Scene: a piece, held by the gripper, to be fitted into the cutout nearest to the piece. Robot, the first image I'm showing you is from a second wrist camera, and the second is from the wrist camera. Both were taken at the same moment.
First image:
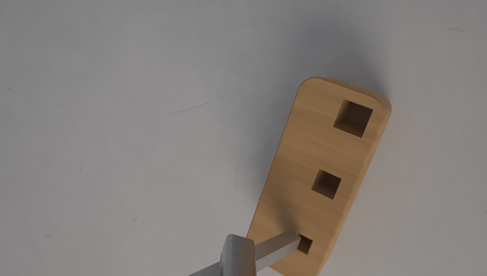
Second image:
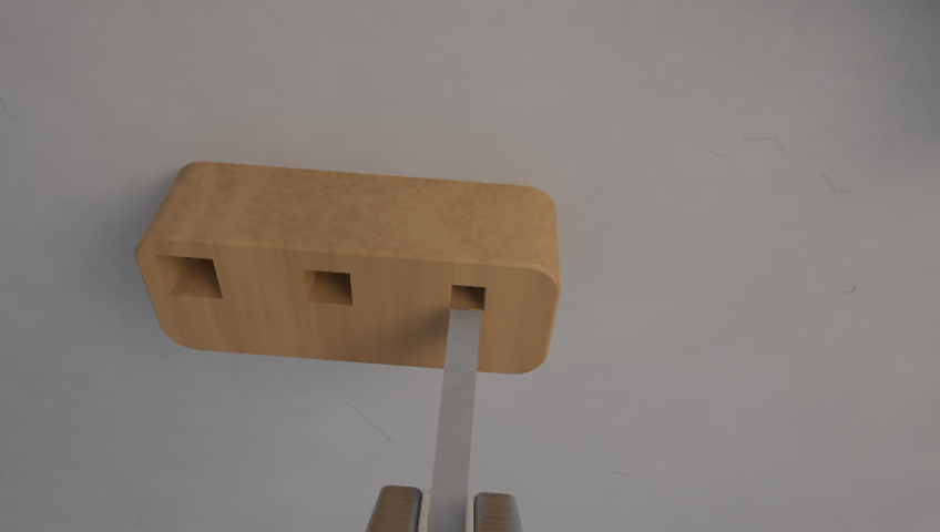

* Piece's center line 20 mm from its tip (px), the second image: [458, 389]
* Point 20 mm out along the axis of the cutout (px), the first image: [289, 259]
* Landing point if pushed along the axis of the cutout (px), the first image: [293, 238]
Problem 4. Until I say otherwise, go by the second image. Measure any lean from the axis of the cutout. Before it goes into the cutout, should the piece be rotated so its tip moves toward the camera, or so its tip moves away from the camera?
It should be rotated so its tip moves away from the camera.
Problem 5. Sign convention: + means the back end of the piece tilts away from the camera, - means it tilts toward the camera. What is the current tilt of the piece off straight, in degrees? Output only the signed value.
+11.6
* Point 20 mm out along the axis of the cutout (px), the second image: [462, 362]
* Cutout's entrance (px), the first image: [302, 243]
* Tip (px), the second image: [465, 316]
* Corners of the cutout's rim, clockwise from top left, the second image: [451, 285], [484, 288], [482, 311], [449, 308]
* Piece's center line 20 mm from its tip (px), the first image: [271, 250]
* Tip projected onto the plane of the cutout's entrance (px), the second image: [465, 311]
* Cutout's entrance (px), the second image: [467, 298]
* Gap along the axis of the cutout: 2 mm
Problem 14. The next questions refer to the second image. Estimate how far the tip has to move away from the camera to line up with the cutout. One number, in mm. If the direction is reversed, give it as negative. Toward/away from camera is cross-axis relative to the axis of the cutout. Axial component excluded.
-5
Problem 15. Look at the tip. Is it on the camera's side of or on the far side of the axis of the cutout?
Far side
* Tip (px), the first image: [292, 240]
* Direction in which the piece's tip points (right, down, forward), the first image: [0.61, -0.03, 0.79]
